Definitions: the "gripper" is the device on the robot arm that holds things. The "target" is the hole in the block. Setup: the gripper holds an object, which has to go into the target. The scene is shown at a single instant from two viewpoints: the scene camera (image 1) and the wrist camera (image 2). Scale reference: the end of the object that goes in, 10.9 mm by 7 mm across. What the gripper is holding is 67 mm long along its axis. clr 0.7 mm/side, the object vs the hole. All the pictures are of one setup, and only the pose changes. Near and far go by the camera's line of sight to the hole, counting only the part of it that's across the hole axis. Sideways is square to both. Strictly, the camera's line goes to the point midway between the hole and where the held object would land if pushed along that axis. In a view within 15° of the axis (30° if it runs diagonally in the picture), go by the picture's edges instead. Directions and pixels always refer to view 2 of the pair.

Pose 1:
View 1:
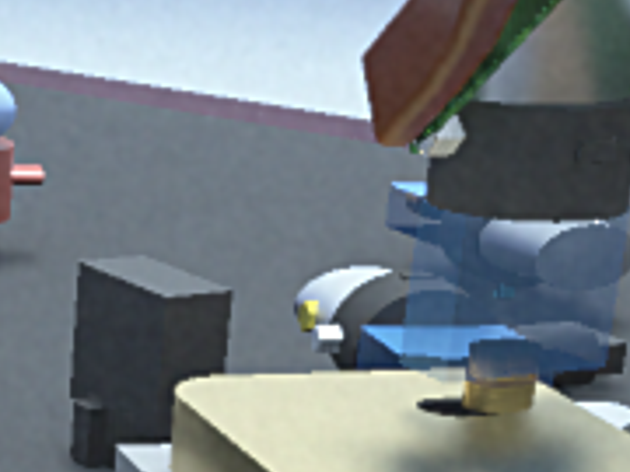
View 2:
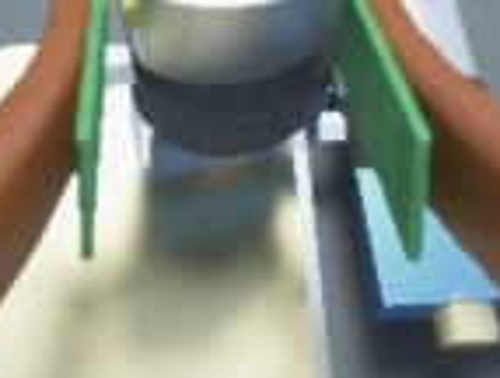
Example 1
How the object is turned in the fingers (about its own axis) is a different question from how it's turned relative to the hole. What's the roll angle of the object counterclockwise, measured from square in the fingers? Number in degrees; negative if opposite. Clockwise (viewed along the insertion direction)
+12

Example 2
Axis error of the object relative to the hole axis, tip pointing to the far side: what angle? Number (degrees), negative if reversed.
0

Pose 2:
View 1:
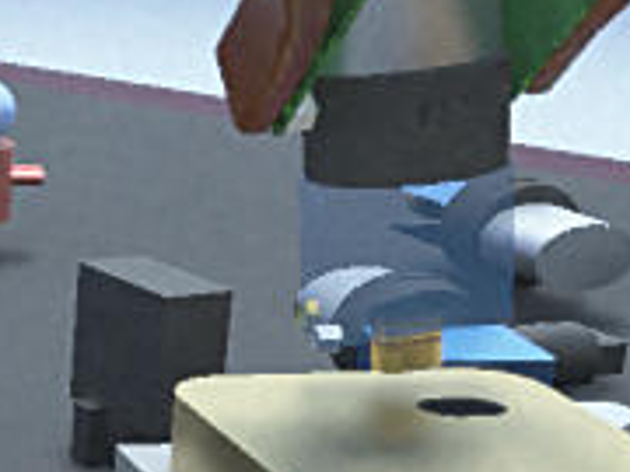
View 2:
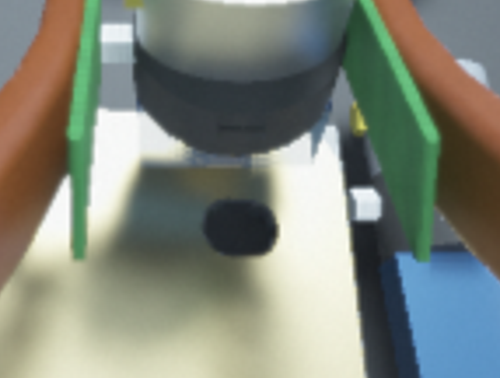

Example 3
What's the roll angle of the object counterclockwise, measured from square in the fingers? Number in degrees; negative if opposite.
0
